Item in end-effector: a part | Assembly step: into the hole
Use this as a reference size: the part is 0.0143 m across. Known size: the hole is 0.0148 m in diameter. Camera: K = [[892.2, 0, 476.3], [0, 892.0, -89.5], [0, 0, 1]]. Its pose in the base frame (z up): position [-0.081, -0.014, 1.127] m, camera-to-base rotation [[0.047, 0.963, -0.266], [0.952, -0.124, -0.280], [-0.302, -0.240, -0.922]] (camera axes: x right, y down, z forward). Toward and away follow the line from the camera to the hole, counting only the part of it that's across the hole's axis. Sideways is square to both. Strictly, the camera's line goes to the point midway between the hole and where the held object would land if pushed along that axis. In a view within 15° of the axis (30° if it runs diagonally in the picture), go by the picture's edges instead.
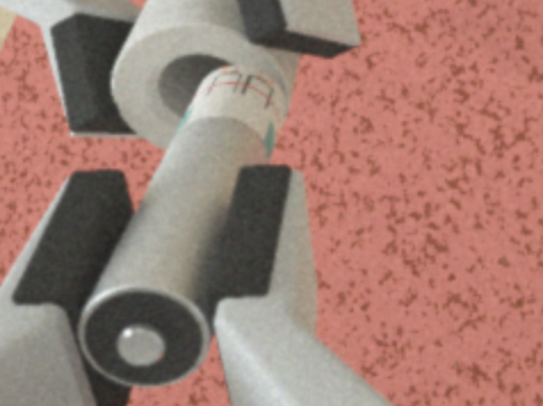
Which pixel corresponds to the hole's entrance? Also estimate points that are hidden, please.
(201, 95)
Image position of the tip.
(241, 103)
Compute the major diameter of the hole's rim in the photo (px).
93 px
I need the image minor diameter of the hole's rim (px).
69 px
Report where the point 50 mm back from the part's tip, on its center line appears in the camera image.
(143, 340)
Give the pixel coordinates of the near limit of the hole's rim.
(211, 61)
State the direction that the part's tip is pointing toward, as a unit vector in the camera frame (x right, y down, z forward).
[-0.03, -0.32, 0.95]
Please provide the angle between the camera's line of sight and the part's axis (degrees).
33°
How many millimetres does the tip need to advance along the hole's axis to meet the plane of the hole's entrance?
1 mm
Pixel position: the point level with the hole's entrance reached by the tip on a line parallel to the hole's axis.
(243, 98)
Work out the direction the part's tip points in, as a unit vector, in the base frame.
[-0.56, -0.26, -0.79]
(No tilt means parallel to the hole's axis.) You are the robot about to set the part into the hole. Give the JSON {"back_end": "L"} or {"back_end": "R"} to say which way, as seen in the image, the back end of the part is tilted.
{"back_end": "L"}
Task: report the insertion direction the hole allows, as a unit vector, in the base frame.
[-0.69, -0.23, -0.69]
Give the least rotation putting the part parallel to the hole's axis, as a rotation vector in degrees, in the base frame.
[0, 9, -3]
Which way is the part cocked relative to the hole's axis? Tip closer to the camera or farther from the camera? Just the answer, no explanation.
farther
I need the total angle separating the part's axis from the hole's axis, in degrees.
10°
